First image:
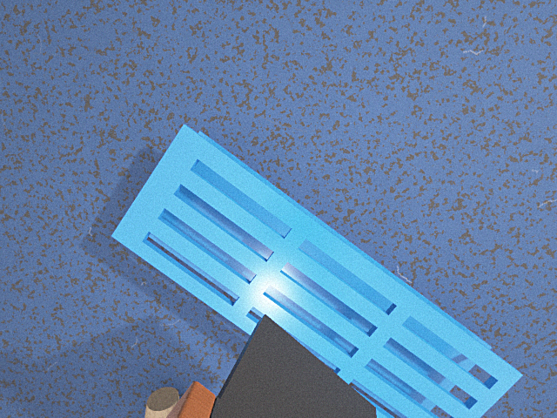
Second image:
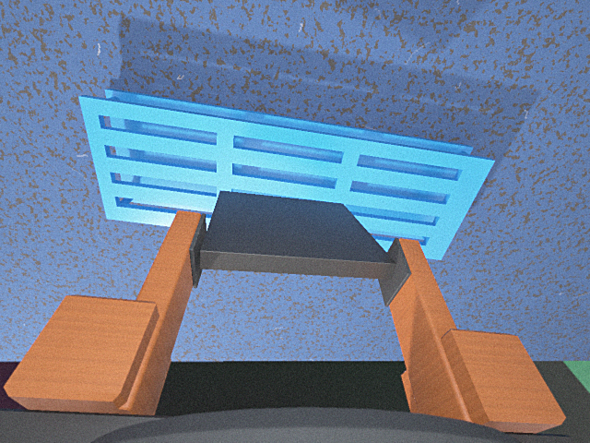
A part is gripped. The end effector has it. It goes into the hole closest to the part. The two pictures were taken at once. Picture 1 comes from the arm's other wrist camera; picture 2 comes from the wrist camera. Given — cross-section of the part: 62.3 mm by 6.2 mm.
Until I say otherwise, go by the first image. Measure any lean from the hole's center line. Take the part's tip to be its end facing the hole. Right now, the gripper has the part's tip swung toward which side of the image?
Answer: Right
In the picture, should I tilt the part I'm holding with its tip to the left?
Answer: Yes
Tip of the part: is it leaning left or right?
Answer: Right.
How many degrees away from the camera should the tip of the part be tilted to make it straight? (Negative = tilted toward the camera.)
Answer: 3°
